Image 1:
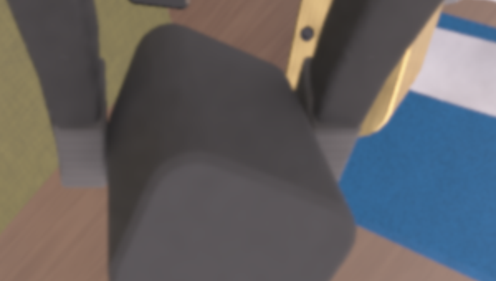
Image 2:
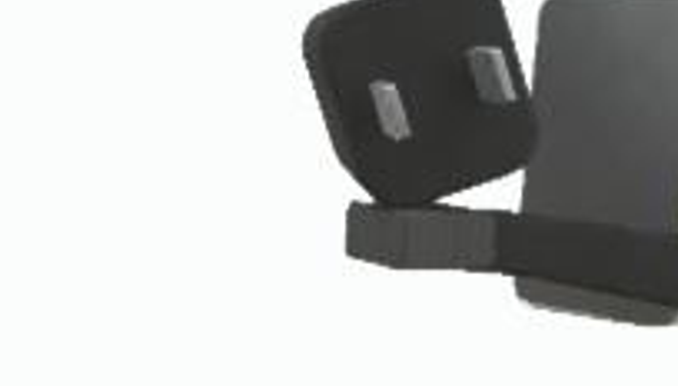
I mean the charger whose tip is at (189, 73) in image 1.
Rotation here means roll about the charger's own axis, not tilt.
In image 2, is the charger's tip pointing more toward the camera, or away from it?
toward

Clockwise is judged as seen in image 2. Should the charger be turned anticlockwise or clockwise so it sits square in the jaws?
clockwise
